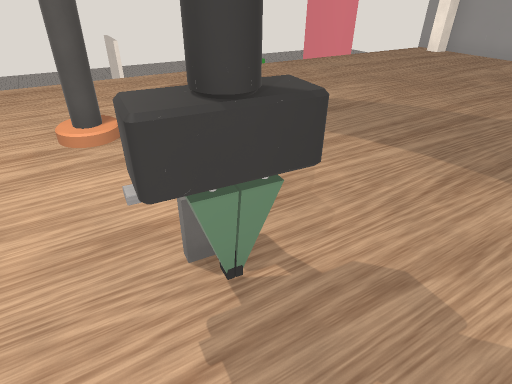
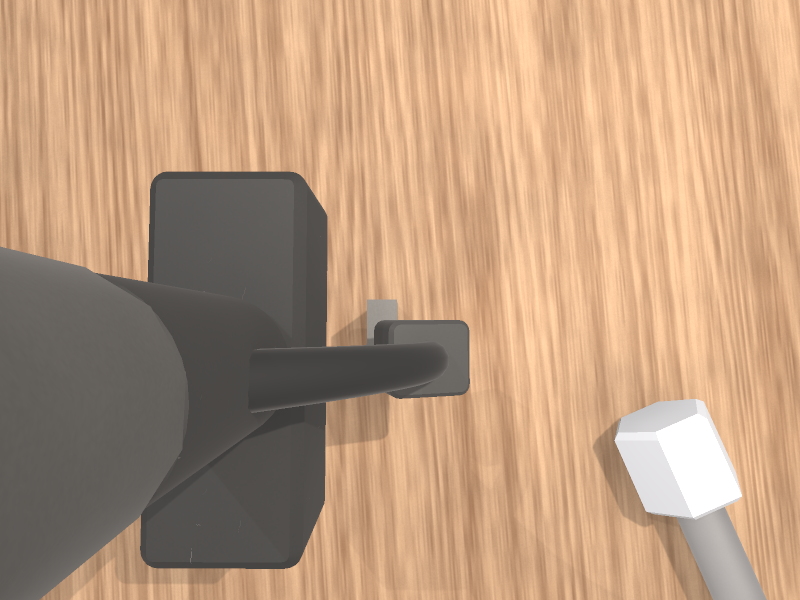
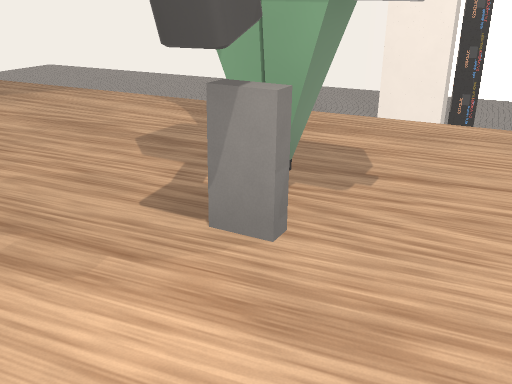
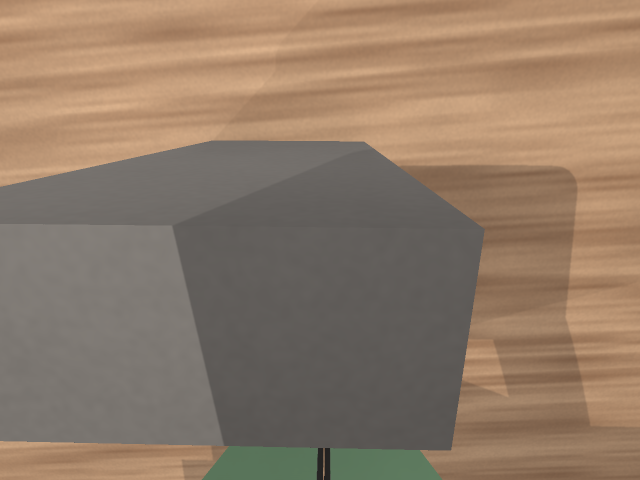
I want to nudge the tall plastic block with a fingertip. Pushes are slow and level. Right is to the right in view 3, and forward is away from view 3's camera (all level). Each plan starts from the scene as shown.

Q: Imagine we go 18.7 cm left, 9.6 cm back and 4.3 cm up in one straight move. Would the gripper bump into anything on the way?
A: Yes

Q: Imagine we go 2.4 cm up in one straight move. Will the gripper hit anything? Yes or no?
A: No

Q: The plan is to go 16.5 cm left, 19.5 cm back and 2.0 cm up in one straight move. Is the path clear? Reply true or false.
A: false
